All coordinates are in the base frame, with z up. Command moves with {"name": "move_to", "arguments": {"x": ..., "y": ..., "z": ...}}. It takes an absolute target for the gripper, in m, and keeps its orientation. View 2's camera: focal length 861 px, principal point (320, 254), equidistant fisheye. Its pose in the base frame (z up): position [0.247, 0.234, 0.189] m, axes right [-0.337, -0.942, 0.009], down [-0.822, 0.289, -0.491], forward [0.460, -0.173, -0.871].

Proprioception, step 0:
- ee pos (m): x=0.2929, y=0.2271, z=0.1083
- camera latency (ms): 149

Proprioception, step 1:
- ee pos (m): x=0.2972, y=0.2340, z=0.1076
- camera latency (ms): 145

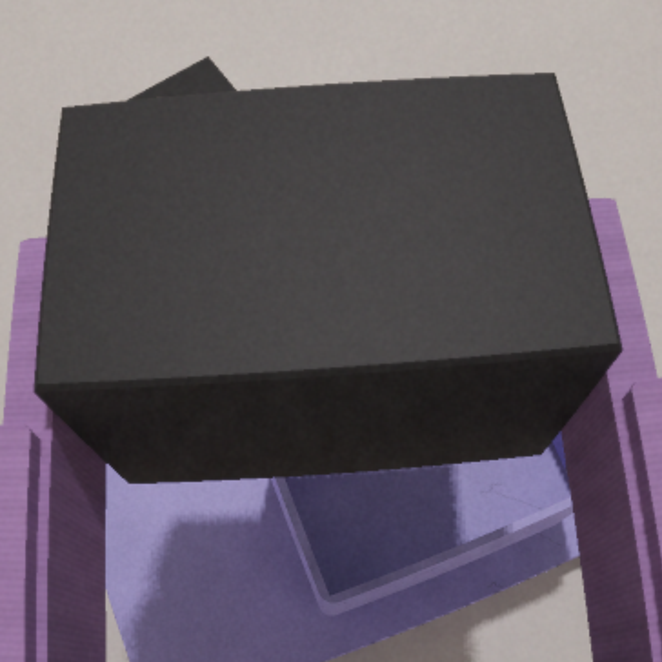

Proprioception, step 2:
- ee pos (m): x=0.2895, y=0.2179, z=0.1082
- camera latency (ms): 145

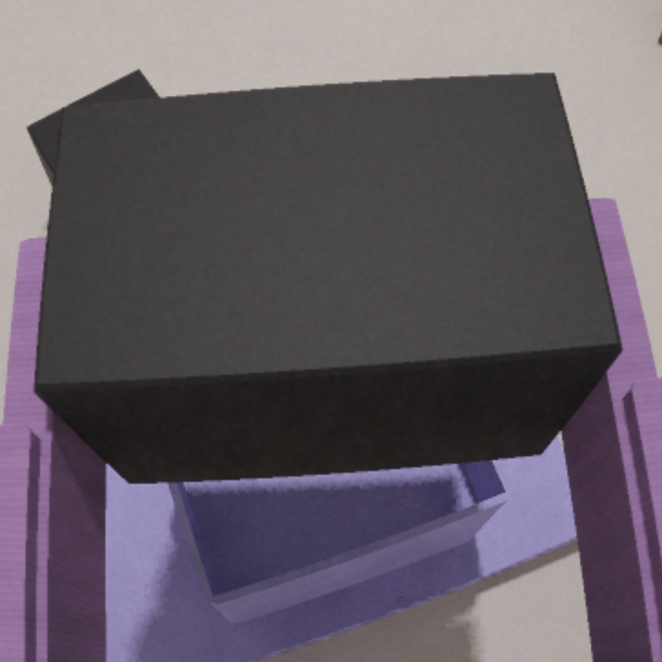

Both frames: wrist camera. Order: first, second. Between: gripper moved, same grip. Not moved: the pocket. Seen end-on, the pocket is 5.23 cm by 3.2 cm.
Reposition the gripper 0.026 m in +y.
{"name": "move_to", "arguments": {"x": 0.2895, "y": 0.2439, "z": 0.1082}}

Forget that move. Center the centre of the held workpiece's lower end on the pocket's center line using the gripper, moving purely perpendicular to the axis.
{"name": "move_to", "arguments": {"x": 0.2872, "y": 0.2174, "z": 0.1082}}

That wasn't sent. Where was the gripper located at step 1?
x=0.2972, y=0.2340, z=0.1076

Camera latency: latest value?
145 ms
